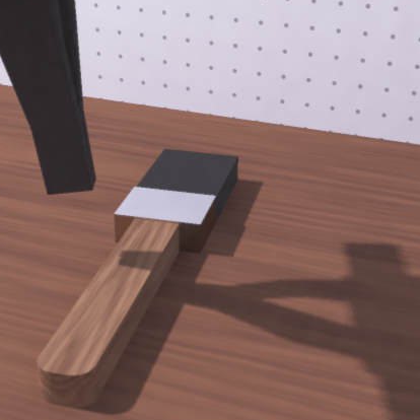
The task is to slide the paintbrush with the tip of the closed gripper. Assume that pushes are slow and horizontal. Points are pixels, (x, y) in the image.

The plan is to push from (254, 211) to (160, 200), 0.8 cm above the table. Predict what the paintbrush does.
It slides, and turns counterclockwise by about 20° (seen from above).
